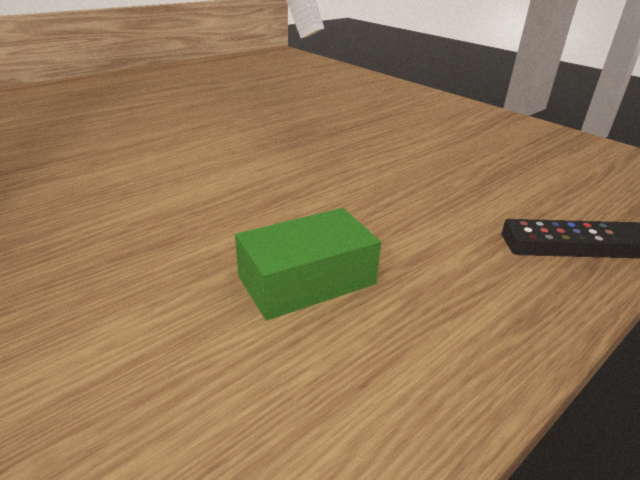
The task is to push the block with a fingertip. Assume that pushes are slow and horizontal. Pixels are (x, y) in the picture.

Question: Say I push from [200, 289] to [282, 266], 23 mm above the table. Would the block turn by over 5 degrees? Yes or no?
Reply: No
